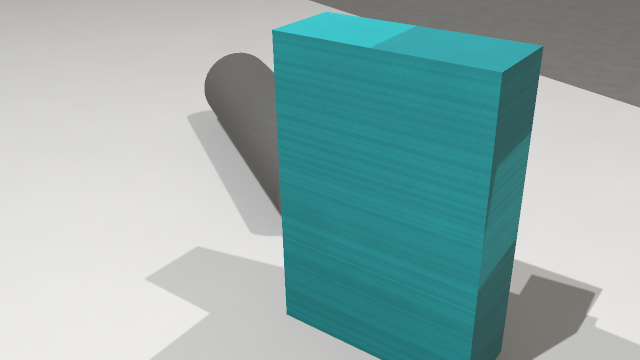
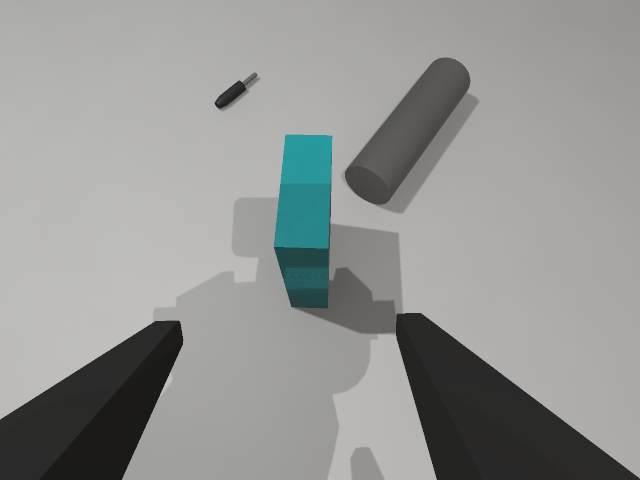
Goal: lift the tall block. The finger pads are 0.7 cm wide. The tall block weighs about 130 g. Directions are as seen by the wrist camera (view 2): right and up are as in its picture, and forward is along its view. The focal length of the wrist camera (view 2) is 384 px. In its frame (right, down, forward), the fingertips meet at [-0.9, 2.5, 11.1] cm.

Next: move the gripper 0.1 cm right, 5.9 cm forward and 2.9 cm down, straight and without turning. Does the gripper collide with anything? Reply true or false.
false
